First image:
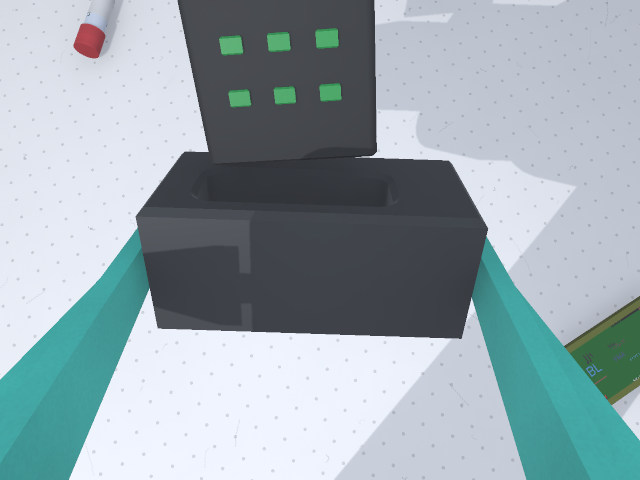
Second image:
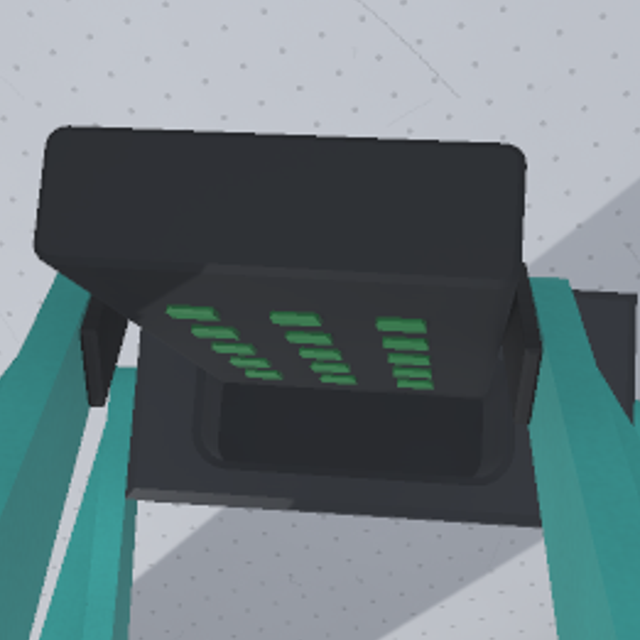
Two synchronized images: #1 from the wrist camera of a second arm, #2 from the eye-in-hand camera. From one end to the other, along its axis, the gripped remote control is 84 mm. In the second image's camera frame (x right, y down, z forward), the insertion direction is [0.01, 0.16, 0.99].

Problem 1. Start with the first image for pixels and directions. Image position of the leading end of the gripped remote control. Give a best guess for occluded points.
[294, 152]
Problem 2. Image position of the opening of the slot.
[296, 185]
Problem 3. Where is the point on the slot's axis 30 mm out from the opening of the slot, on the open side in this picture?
[296, 64]
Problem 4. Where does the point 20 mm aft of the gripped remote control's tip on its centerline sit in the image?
[286, 76]
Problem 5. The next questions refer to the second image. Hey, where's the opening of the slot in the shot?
[354, 410]
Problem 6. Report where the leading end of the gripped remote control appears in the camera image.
[352, 350]
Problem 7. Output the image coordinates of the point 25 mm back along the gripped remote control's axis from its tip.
[337, 322]
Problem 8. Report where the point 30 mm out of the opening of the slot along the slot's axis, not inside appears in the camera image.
[359, 389]
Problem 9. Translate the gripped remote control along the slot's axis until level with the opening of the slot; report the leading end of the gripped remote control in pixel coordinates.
[351, 354]
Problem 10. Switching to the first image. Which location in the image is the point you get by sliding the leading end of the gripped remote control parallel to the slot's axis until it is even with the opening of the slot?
[294, 171]
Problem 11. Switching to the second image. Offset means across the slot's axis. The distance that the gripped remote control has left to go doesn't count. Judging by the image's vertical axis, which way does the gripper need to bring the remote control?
Down
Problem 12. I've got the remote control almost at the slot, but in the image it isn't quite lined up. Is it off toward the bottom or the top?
top
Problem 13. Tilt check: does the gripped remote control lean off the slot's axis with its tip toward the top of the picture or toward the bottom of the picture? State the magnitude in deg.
down, 1°
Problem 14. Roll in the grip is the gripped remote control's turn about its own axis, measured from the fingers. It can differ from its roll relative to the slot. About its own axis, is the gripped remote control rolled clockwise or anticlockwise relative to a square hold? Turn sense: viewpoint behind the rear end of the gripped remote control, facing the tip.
clockwise
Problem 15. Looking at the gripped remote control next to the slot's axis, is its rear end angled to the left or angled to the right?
left
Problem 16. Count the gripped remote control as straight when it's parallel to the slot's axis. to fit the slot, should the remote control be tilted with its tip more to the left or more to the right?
left
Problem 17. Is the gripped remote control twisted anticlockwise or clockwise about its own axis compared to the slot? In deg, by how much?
clockwise, 1°
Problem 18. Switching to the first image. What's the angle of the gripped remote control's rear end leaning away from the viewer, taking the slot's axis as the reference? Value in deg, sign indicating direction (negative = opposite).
1
